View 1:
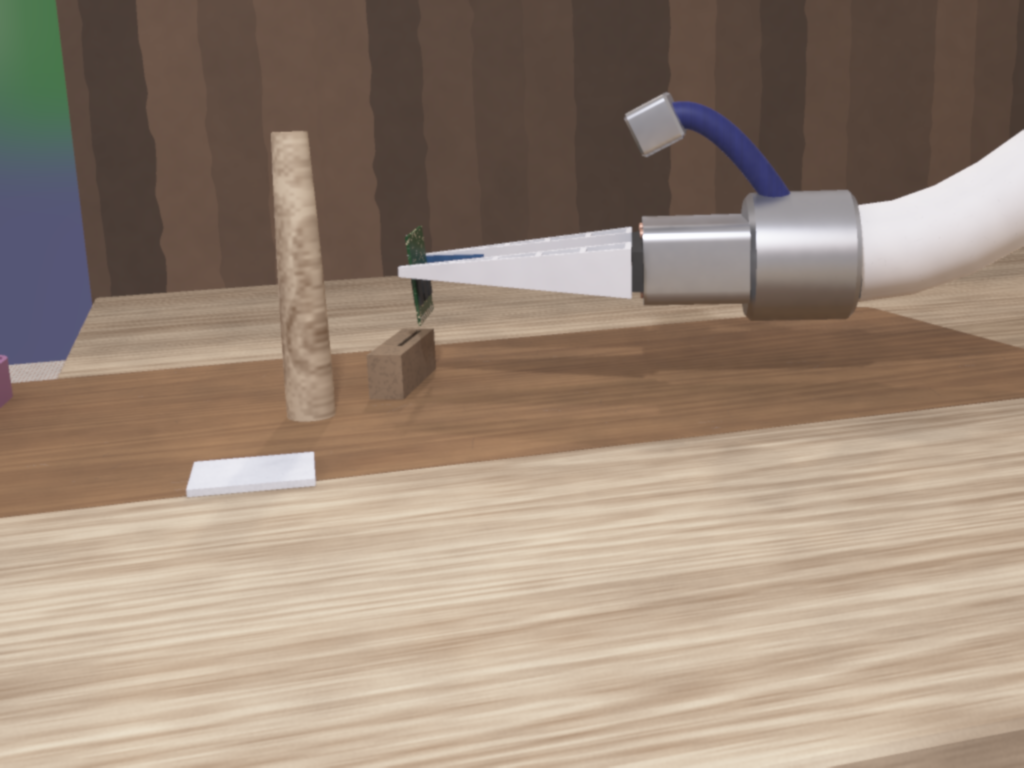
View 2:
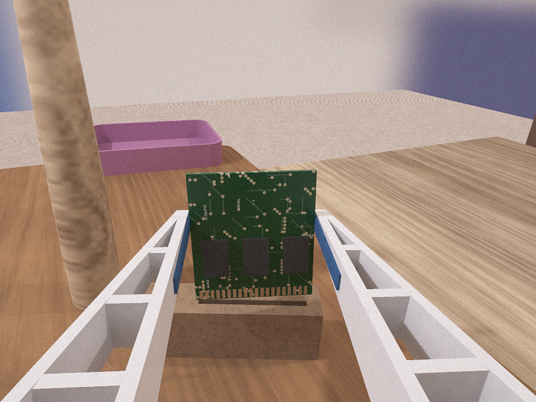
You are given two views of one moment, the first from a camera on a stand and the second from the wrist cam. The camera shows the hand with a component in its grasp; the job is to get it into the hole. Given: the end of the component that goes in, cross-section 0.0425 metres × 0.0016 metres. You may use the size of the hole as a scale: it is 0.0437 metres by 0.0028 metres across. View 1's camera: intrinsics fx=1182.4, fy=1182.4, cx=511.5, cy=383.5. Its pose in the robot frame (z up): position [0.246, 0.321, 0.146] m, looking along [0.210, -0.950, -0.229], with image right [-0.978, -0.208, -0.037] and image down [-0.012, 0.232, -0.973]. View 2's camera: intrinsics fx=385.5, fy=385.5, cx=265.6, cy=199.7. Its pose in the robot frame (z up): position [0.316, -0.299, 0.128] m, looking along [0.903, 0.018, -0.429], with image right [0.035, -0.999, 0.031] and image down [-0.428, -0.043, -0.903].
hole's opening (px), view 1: [409, 337]
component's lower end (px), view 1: [426, 317]
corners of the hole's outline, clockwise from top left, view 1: [397, 345], [417, 330], [421, 330], [402, 345]
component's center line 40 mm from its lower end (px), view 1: [415, 245]
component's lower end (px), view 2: [254, 296]
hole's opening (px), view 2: [252, 302]
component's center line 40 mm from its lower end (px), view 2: [252, 194]
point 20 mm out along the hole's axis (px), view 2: [253, 260]
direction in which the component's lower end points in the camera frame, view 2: [0.01, 0.94, 0.35]
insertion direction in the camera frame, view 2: [-0.03, 0.90, 0.43]
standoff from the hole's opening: 11 mm
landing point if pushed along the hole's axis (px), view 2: [254, 319]
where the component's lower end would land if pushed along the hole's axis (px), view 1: [427, 337]
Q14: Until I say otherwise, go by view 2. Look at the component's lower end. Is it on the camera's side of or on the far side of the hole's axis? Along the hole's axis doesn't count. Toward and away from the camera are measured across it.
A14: camera's side
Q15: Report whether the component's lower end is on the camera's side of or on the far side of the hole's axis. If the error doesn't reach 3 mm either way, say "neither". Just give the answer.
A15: camera's side
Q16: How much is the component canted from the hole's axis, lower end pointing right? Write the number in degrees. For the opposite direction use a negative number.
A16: 2
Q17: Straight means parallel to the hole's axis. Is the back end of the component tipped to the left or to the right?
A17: left
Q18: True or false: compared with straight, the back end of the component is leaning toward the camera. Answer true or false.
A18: false
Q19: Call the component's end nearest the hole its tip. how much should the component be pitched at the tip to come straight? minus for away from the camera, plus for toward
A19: -5°
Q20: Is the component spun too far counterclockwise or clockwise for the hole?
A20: Counterclockwise
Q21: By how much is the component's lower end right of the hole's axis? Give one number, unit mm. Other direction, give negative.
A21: 1
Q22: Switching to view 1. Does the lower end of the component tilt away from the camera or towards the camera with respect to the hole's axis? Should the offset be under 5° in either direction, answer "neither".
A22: neither
